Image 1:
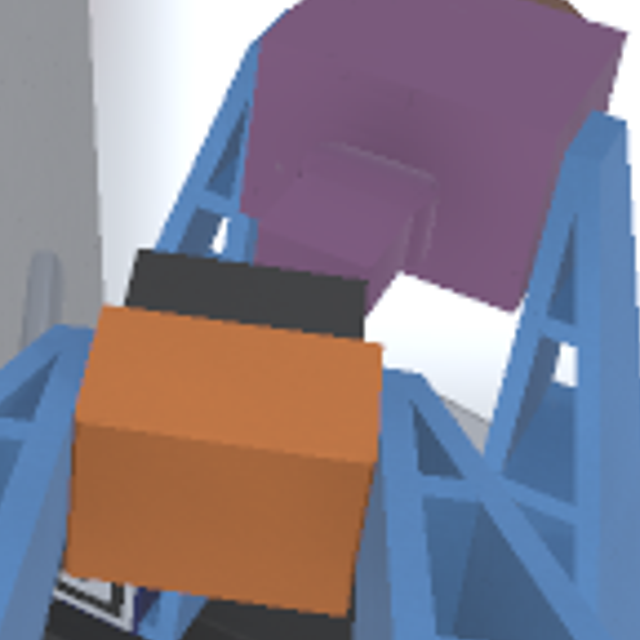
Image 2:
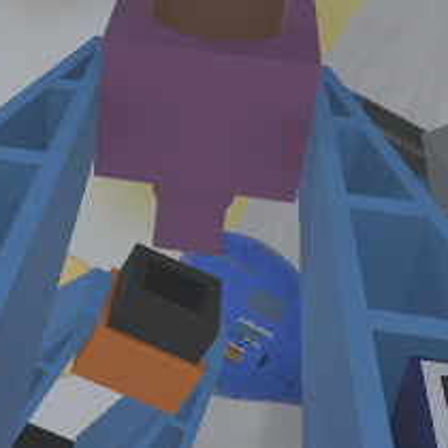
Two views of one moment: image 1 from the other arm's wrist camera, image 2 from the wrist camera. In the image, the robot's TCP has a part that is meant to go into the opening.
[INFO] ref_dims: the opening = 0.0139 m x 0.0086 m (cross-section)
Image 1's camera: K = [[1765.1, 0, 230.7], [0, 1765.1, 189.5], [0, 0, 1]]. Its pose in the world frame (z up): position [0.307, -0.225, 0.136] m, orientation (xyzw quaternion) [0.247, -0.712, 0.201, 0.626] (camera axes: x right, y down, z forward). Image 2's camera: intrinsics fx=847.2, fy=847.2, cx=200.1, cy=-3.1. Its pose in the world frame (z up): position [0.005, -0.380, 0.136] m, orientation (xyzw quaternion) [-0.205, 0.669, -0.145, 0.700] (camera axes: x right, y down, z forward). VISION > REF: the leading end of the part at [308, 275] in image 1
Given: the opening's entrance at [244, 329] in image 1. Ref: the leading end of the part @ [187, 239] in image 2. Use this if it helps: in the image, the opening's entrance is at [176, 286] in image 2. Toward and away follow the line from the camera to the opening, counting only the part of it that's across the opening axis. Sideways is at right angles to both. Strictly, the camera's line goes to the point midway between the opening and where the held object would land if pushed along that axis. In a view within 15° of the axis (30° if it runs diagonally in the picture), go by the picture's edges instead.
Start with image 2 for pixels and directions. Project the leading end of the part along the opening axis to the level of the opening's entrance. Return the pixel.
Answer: [149, 298]
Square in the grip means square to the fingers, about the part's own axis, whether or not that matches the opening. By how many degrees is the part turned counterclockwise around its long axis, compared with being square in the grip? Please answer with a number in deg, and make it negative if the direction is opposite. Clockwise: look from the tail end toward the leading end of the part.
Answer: 0
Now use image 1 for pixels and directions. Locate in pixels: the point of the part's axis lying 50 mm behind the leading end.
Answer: [477, 65]
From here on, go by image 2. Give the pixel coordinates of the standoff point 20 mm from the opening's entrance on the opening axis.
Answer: [221, 219]
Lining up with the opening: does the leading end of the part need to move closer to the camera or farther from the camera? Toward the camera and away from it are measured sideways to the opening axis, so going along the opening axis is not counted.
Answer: Farther
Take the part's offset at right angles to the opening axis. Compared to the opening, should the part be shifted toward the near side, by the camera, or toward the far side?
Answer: Toward the far side, 7.4 mm.
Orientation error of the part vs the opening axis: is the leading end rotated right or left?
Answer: Right
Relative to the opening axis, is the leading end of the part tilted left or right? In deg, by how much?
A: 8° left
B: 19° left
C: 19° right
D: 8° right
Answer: C
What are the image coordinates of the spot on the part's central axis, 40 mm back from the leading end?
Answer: [211, 57]
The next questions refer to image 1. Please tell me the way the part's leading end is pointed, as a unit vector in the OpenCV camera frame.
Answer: [-0.44, 0.47, -0.76]
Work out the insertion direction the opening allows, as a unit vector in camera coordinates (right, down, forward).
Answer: [-0.10, 0.57, -0.81]
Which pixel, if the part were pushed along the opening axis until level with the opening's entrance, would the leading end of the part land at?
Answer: [295, 388]
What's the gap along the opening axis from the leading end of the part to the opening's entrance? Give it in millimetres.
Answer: 17.0 mm
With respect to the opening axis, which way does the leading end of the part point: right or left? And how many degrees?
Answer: Left, 21°
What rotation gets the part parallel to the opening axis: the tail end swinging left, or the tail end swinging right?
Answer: Left
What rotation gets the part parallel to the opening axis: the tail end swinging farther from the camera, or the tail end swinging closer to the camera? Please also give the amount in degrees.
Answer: Closer, 1°
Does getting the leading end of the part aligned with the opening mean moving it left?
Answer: Yes
